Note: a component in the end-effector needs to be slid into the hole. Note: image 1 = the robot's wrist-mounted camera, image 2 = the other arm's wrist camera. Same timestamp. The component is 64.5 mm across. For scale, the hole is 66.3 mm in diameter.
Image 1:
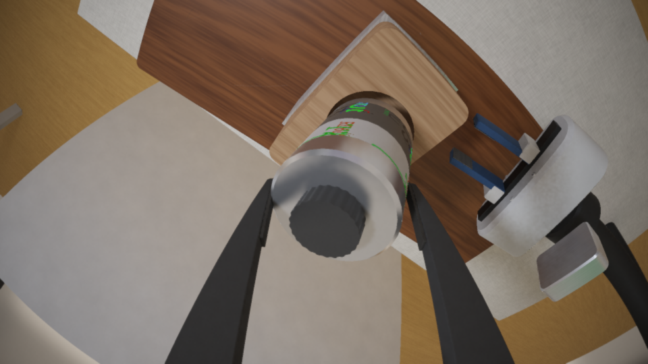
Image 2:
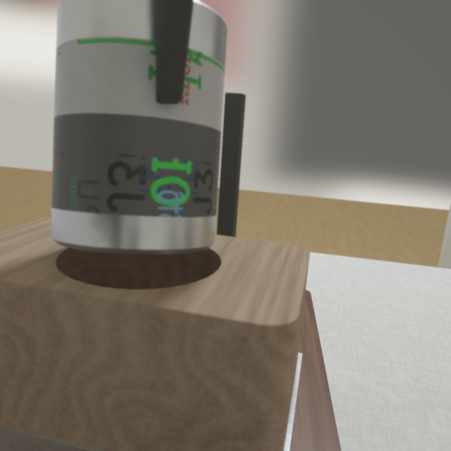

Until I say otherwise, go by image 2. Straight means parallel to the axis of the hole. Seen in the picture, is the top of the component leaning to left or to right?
right
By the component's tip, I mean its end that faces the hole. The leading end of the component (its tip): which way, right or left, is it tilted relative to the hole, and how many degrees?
Left, 2°
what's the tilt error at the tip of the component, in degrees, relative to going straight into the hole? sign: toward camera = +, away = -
+10°
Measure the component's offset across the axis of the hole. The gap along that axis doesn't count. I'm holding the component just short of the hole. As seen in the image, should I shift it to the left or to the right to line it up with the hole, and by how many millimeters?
To the right, 2.5 mm
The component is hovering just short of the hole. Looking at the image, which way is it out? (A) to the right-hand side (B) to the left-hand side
B
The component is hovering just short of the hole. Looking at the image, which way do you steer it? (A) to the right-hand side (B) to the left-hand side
A
